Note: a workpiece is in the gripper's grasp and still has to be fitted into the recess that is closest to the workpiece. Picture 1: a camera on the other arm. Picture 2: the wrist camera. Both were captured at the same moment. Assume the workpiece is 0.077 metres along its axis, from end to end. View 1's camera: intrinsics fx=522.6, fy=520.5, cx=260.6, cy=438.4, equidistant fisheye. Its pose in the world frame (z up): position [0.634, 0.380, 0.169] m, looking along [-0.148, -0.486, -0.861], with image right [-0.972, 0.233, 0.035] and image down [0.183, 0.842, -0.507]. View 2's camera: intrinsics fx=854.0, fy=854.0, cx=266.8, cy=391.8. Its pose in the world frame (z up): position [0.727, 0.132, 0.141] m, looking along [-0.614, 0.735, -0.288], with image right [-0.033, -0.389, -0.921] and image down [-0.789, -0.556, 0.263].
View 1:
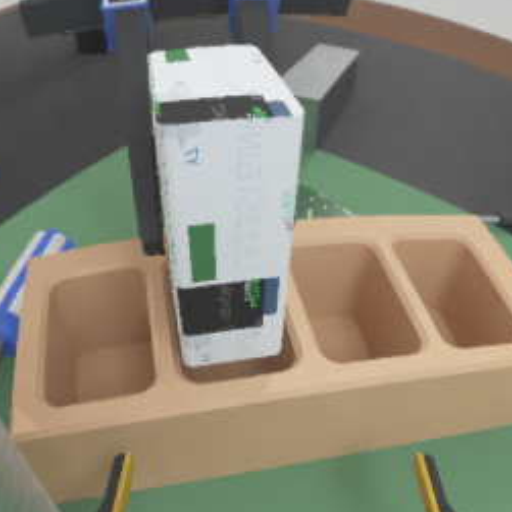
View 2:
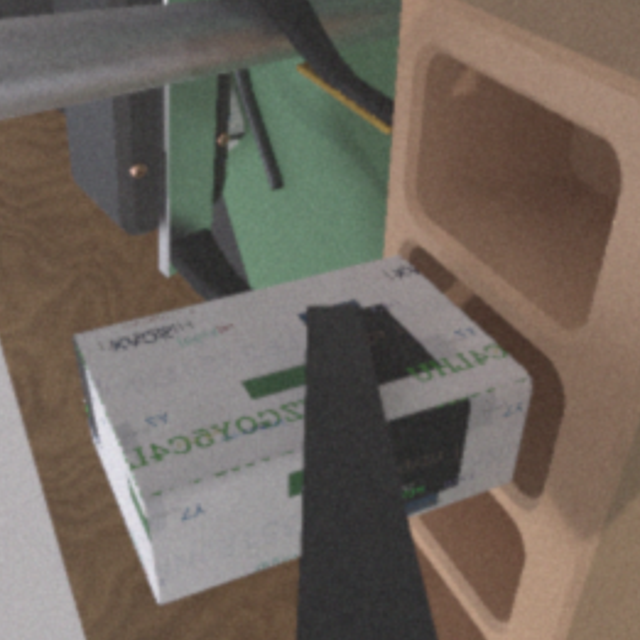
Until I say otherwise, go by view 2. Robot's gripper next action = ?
It's lined up and straight, so slide it straight in.
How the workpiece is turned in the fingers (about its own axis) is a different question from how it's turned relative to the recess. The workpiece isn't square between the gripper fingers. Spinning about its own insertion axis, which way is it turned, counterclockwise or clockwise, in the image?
counterclockwise
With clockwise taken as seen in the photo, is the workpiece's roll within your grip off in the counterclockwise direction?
Yes
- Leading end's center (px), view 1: (220, 300)
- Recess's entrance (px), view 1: (226, 305)
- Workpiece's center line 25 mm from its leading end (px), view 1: (218, 240)
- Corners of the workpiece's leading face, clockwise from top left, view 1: (167, 256), (249, 246), (283, 354), (184, 368)
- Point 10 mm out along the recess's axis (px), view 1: (226, 283)
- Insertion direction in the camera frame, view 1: [-0.04, 0.51, 0.86]
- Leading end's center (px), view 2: (450, 363)
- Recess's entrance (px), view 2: (463, 369)
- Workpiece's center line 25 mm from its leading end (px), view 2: (349, 393)
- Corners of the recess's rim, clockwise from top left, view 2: (403, 238), (564, 380), (530, 513), (392, 360)
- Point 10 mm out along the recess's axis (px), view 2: (424, 380)
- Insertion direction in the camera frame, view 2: [0.92, -0.26, 0.29]
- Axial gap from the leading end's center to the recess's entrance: 3.4 mm
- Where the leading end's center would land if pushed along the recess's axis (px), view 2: (463, 359)
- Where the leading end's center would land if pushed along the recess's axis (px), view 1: (220, 307)
